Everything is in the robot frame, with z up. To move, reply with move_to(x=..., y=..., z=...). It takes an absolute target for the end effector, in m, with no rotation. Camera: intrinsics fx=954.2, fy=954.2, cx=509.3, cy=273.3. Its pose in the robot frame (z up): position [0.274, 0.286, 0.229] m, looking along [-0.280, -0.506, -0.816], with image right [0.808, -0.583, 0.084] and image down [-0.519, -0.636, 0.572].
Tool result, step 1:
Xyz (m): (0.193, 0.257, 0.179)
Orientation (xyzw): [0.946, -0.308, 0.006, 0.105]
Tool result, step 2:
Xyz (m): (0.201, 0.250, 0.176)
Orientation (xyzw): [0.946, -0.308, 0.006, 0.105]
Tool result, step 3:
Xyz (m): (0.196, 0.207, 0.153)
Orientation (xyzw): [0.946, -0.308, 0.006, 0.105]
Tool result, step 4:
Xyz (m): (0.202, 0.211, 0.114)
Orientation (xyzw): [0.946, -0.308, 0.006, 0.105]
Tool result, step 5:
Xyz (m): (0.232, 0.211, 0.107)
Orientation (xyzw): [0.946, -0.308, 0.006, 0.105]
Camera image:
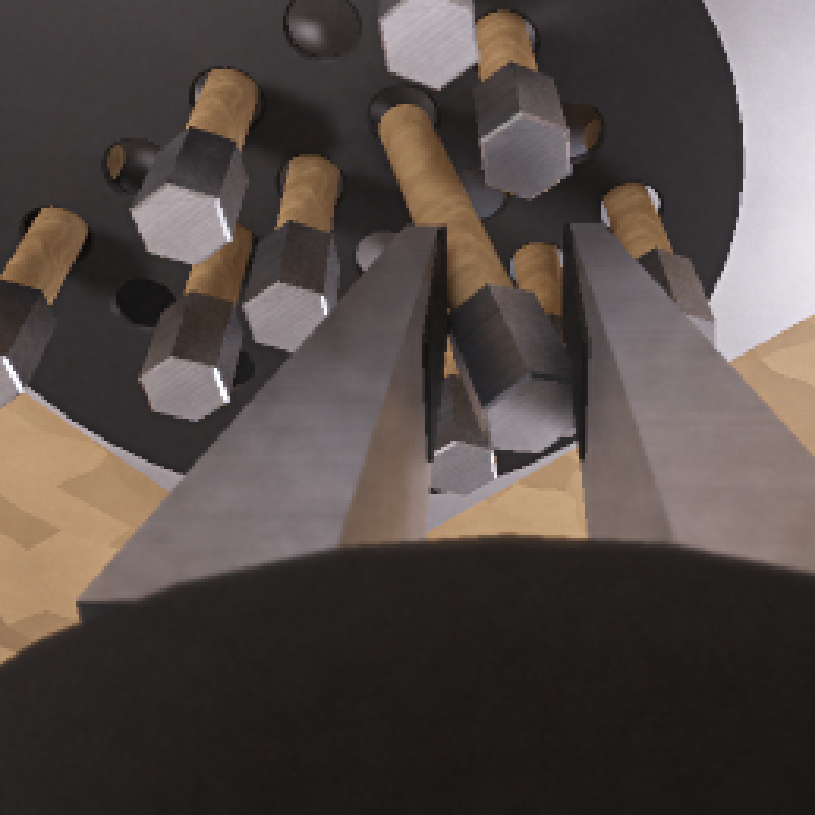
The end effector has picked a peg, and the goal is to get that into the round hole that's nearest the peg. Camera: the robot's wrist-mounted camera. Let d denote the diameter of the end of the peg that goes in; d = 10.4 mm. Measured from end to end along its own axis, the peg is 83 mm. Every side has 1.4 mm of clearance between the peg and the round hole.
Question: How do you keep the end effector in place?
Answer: move_to(x=0.232, y=0.211, z=0.107)
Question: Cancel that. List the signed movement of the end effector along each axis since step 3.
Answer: (0.036, 0.004, -0.046)
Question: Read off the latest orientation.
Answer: [0.946, -0.308, 0.006, 0.105]
